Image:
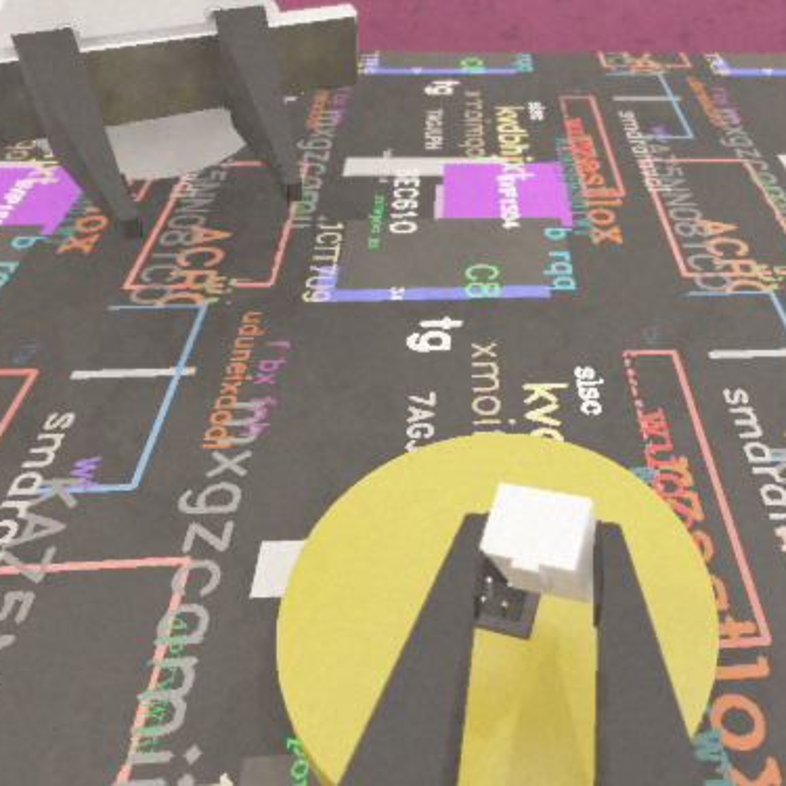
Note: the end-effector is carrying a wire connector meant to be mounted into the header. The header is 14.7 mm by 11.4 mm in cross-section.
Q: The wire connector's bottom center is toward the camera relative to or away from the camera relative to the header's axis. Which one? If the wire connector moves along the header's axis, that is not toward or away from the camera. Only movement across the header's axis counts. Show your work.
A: Bottom at [560, 564], header at [489, 585]
Gap along the axis ≈ 13.8 mm
Pushed straight in, it lands at [556, 608]
Its miss has a component of 20.3 px toward the camera
Scale that way ≈ 4.89 px/mm
Offset = 20.3 / 4.89 = 4.2 mm
=> toward

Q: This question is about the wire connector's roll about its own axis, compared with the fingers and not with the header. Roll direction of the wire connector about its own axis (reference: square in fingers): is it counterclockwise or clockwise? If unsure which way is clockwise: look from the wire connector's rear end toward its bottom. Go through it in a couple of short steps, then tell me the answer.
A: Across its bottom, its midline runs from [552, 596] to [567, 534]
Square in the fingers, that would run from [558, 597] to [561, 534]
So it's rolled about 12° clockwise
=> clockwise

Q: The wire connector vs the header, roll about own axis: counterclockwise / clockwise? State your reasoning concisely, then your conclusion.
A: Across its bottom, its midline runs from [552, 596] to [567, 534]
Matched to the header, that would run from [554, 596] to [565, 534]
So it's rolled about 4° clockwise
=> clockwise

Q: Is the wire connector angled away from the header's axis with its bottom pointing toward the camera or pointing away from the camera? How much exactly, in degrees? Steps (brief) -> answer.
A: Bottom at [560, 564]
10 mm back along its center line: [547, 544]
If it were straight, that would be at [563, 530]
The difference has a component of 12.8 px toward the camera
At about 5.14 px/mm, that's 12.8 / 5.14 = 2.5 mm
Its rear end leans asin(2.5 / 10) = 14° that way, so its bottom points away from the camera
=> away, 14 deg
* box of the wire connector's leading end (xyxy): [513, 527, 605, 605]
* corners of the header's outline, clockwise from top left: [461, 551], [534, 568], [519, 622], [443, 603]
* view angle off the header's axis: 32 deg
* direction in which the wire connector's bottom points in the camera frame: [0.22, 0.61, 0.76]
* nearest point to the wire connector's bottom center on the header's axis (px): [489, 541]
